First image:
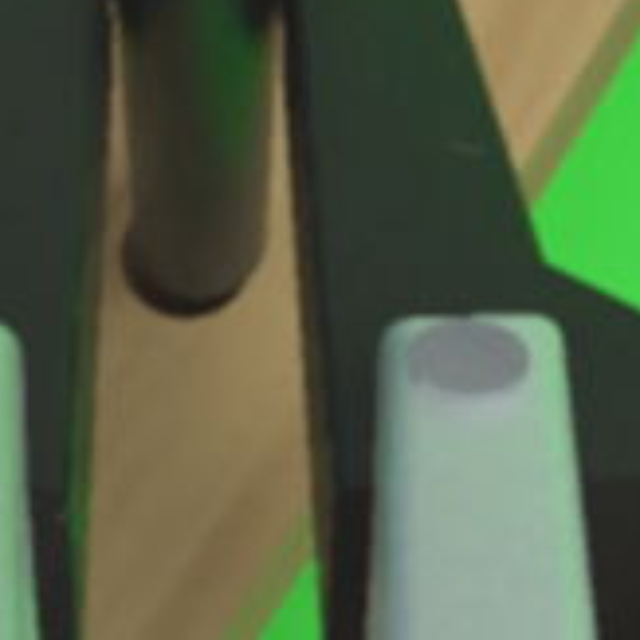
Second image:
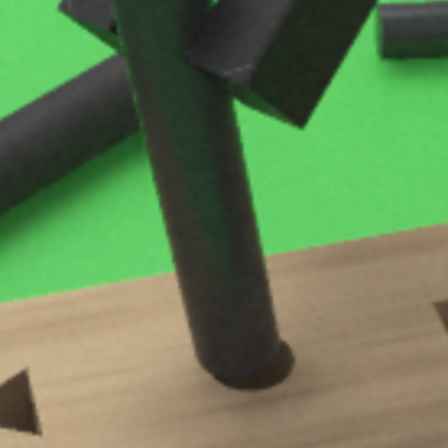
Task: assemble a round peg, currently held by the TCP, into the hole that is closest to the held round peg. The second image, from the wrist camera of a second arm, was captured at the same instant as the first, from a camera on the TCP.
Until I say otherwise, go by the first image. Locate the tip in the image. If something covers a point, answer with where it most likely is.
[201, 235]
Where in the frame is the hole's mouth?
[186, 254]
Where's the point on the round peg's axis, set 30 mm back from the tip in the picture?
[197, 46]
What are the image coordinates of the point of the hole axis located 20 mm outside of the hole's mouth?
[162, 174]
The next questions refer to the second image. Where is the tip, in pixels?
[237, 346]
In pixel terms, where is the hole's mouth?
[250, 360]
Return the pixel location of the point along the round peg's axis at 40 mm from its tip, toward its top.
[174, 54]
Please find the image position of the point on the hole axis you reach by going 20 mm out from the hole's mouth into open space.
[247, 220]
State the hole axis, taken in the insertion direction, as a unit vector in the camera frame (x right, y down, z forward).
[0.05, 0.76, 0.65]
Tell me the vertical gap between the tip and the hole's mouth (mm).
2.0 mm
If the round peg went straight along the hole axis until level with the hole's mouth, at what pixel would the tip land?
[237, 359]
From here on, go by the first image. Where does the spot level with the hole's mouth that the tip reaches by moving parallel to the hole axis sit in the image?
[203, 242]
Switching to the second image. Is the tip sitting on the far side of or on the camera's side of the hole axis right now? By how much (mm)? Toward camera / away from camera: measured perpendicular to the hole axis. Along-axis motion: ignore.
far side, 0.2 mm
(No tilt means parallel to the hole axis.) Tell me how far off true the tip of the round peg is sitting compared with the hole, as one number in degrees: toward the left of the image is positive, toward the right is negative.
-7°
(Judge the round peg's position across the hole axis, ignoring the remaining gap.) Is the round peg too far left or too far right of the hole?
left
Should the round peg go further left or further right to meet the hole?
right
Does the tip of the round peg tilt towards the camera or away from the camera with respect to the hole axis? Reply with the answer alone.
away
